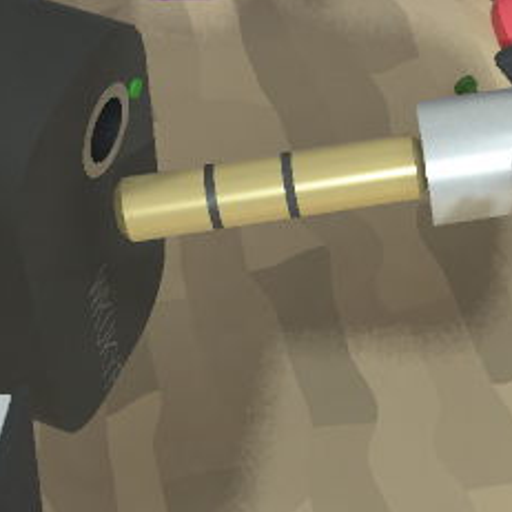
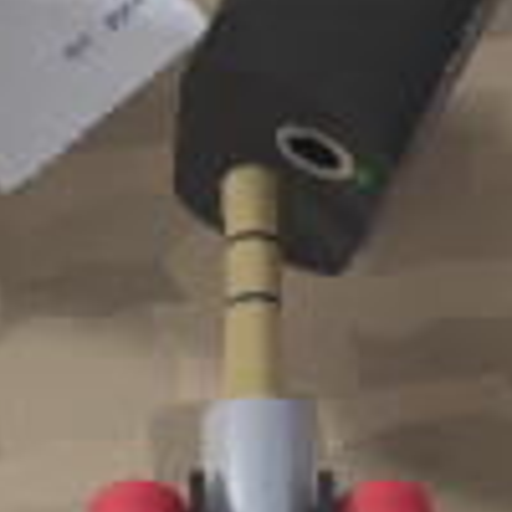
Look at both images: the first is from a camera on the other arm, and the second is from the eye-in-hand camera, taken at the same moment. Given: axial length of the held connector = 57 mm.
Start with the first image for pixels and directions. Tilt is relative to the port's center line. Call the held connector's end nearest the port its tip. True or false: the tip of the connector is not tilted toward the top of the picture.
True
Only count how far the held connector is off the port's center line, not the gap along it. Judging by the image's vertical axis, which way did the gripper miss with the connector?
Down
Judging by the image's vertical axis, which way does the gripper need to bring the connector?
Up
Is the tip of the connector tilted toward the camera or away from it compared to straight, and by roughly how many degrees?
Toward the camera, 8.6°
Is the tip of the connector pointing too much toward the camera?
Yes
